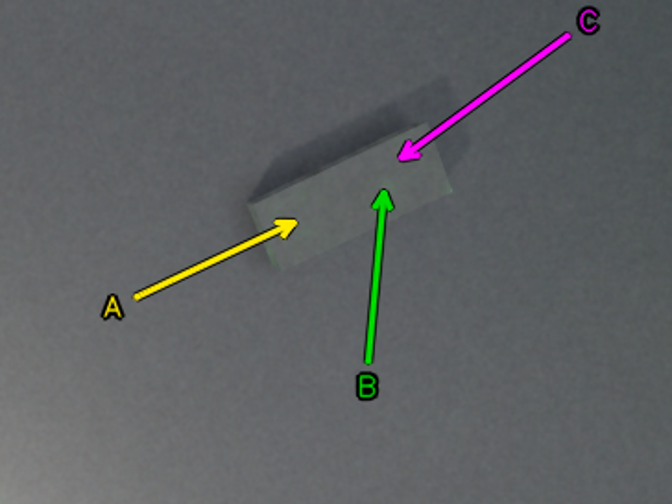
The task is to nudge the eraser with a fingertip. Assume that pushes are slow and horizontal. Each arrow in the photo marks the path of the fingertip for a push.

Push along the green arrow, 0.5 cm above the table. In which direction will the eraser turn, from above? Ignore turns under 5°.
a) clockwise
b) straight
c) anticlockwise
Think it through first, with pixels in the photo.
The push goes from [368, 361] to [384, 192].
In the photo, it goes mostly up.
The center of mass is at [347, 197].
The push's line passes right of the center of mass.
Pushing up, right of the center of mass, turns it counterclockwise.
Answer: c
